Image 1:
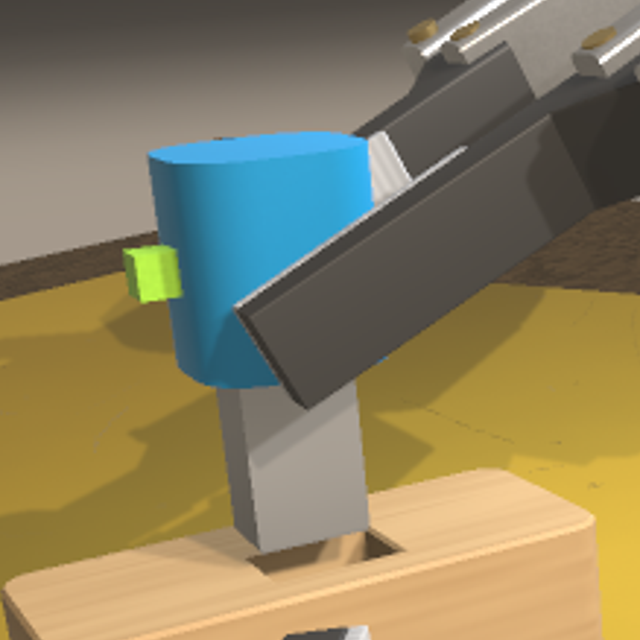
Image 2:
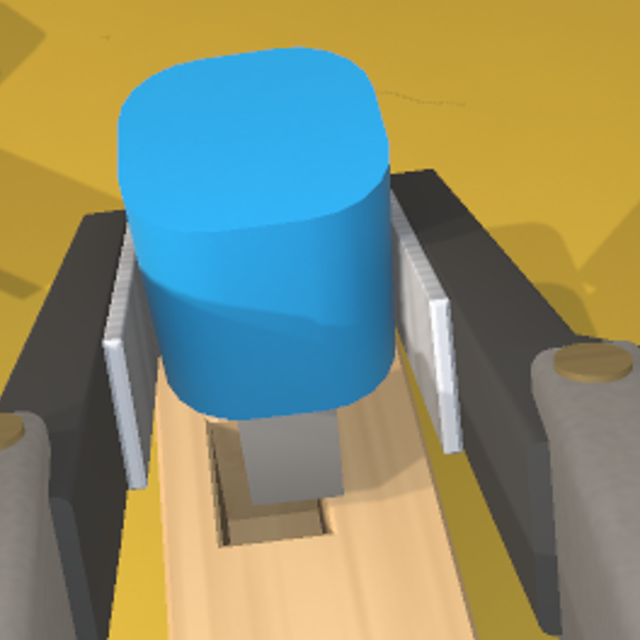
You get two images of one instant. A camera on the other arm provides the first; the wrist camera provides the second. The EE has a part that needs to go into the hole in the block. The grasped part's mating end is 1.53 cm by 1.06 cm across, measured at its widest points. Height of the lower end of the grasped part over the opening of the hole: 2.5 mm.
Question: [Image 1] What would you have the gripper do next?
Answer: Move the part 2.3 mm to the right and 2.6 mm toward the viewer. Then push it straight in.

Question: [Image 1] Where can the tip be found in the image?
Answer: (302, 531)

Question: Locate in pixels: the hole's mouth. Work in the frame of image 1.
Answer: (322, 552)

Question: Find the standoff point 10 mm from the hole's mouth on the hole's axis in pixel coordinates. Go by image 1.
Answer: (313, 480)

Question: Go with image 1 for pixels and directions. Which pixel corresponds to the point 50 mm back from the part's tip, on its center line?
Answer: (257, 148)

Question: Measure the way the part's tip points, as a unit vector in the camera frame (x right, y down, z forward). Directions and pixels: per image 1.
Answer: [0.06, 0.93, 0.36]

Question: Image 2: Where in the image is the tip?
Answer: (291, 448)

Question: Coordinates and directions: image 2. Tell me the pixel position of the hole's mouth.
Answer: (267, 472)

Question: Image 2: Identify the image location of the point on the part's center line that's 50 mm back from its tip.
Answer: (248, 133)

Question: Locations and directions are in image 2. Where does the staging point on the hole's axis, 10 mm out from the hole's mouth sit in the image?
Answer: (261, 423)

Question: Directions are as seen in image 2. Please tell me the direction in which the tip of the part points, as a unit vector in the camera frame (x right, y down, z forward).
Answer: [0.15, 0.74, 0.66]

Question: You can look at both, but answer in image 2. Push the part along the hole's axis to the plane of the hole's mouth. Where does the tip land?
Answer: (292, 460)

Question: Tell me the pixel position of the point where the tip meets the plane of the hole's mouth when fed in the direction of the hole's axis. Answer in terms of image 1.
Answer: (304, 548)
